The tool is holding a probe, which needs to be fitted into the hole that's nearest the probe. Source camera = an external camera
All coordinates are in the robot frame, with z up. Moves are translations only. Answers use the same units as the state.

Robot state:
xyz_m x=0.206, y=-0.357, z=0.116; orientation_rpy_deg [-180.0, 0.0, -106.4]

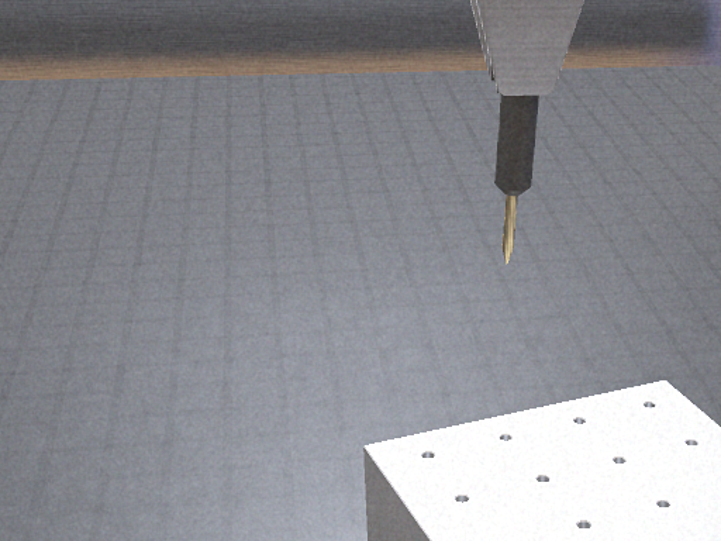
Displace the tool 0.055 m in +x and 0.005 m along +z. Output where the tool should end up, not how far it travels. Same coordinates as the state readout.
x=0.261, y=-0.357, z=0.121
